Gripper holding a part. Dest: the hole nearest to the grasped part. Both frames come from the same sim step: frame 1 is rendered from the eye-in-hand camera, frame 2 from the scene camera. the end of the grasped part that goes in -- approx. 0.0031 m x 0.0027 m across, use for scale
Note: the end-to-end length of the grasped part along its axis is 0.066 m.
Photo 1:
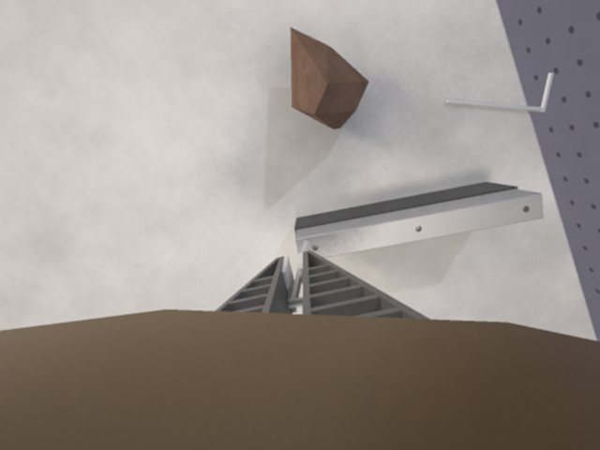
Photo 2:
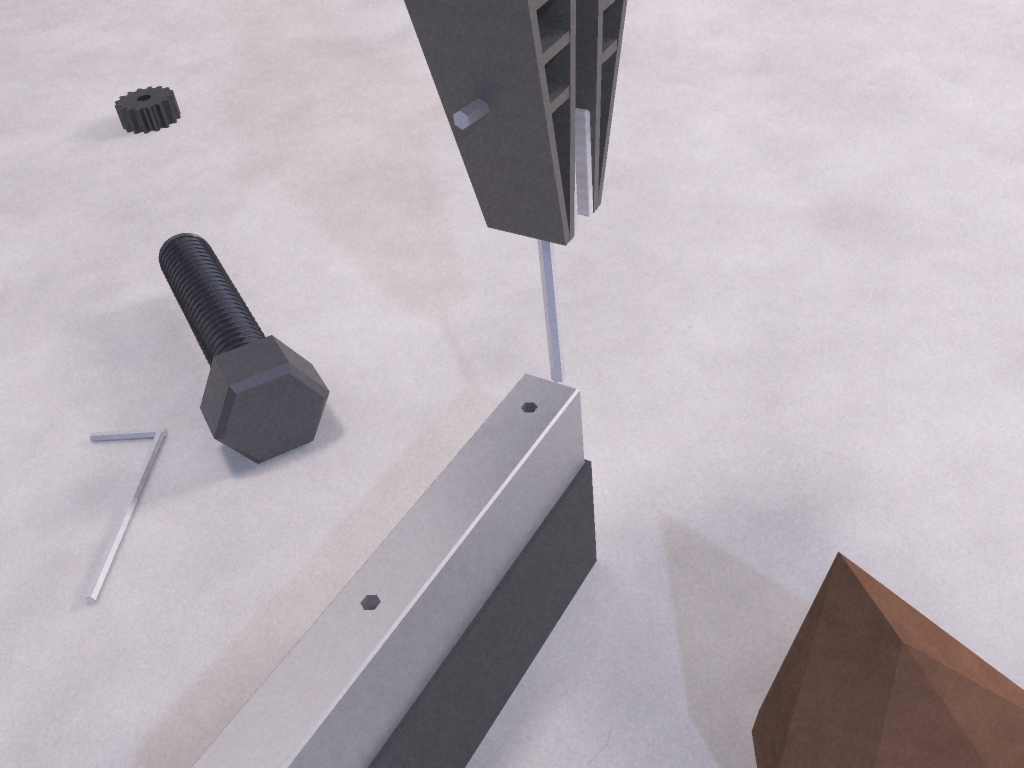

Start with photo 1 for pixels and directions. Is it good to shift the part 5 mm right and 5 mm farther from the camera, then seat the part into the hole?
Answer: Not yet. Tilt the part's back end 4 degrees right and 4 degrees closer to the camera, pivoting on its tip. Then make that move, and slide it straight in.

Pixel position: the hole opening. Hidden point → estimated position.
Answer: (315, 247)

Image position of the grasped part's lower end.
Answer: (306, 242)

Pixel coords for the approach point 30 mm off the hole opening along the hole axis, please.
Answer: (316, 265)

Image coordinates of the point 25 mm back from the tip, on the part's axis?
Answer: (302, 260)

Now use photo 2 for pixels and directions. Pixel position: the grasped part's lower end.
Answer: (558, 379)

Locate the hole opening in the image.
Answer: (529, 407)

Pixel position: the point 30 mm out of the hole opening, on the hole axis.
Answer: (517, 293)

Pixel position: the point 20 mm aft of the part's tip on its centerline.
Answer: (550, 297)

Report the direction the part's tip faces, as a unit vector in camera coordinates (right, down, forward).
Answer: [0.11, 0.81, 0.57]

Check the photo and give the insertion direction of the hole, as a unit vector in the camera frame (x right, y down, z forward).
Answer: [0.09, 0.76, 0.64]

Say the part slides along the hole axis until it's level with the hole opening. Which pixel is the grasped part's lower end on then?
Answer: (560, 403)

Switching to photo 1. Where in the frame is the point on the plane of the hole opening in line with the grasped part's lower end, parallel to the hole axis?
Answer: (306, 239)
